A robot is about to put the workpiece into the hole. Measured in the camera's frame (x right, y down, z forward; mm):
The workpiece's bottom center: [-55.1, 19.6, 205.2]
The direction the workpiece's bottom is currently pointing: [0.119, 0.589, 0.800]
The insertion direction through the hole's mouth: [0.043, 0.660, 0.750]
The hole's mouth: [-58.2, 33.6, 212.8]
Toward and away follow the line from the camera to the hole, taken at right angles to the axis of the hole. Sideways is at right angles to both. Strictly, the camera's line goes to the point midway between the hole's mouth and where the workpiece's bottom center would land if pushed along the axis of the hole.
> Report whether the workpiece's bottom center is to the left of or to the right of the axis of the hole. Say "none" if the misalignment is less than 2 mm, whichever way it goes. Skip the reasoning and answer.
Right
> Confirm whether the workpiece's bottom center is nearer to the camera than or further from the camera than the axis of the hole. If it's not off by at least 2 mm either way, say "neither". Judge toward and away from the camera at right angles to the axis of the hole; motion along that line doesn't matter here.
Further
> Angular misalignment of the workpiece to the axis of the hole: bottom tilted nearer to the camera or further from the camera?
Further
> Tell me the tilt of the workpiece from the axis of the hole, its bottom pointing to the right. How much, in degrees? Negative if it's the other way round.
6
